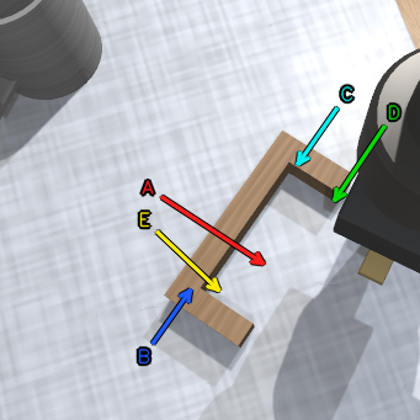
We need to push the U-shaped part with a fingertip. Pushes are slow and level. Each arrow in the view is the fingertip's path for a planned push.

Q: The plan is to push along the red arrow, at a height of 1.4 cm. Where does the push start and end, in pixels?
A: From (162, 197) to (262, 263)

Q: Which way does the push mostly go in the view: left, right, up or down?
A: right

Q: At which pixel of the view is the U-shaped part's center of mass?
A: (249, 229)

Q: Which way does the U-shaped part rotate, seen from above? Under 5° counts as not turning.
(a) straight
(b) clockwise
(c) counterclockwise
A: c
